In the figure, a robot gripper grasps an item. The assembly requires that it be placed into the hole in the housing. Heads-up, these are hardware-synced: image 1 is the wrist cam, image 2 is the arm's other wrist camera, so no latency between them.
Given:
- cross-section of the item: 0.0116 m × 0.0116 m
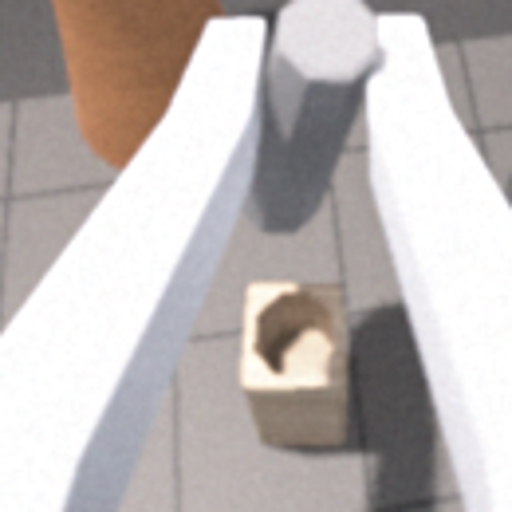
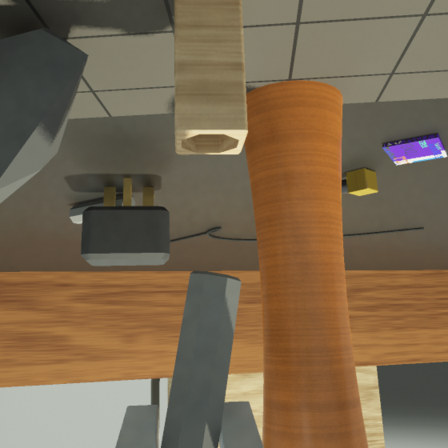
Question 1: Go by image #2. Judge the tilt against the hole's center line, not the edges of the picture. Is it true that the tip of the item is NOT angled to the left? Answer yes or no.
yes
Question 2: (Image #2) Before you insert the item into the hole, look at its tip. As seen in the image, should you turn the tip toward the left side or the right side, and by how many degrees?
The left side, 10 degrees
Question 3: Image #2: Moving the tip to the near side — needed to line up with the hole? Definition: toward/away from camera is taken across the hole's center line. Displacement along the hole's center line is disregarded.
Yes
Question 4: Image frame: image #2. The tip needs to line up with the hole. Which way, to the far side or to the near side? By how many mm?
11 mm to the near side
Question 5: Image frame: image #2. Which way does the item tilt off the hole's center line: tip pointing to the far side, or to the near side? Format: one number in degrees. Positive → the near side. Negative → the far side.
-1
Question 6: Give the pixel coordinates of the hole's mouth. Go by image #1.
x=293, y=333
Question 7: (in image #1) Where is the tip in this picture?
x=278, y=195
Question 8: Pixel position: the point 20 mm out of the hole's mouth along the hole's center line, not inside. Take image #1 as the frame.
x=286, y=289
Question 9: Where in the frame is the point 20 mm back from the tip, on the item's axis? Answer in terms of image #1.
x=297, y=137
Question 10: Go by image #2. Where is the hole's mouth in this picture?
x=209, y=144
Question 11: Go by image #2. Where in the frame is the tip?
x=215, y=275
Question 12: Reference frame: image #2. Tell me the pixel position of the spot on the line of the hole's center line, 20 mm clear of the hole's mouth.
x=212, y=232
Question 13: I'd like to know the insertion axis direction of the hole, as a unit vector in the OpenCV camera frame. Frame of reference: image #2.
[-0.03, -0.96, 0.27]
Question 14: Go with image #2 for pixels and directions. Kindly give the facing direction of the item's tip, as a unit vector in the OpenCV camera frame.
[0.15, -0.94, 0.29]
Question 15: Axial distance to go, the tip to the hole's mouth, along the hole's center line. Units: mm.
28 mm
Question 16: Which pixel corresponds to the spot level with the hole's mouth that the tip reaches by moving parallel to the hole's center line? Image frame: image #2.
x=212, y=158
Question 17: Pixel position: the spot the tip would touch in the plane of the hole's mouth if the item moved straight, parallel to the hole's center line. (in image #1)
x=288, y=265
